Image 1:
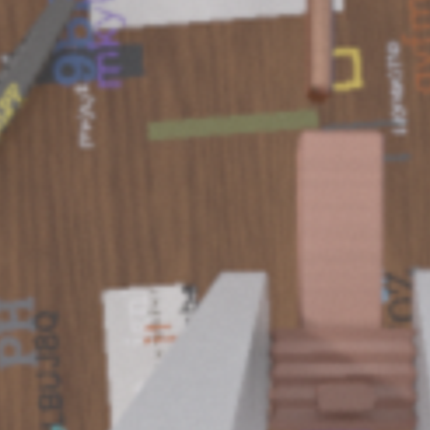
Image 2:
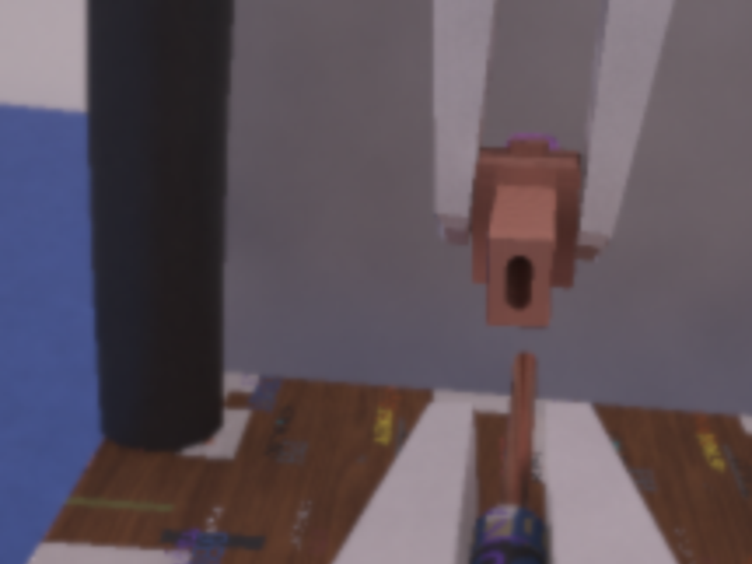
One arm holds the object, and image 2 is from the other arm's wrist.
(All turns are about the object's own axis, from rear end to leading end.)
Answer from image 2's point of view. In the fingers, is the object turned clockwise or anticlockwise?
anticlockwise
